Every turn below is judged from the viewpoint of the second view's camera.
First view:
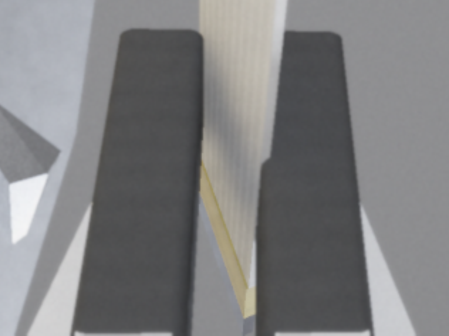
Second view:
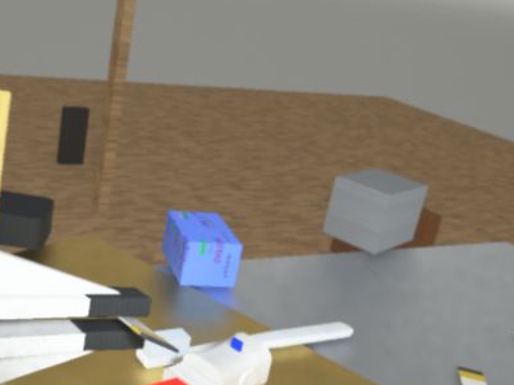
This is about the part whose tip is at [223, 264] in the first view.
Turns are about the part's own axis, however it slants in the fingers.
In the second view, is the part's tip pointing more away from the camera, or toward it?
Toward

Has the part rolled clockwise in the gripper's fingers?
Yes
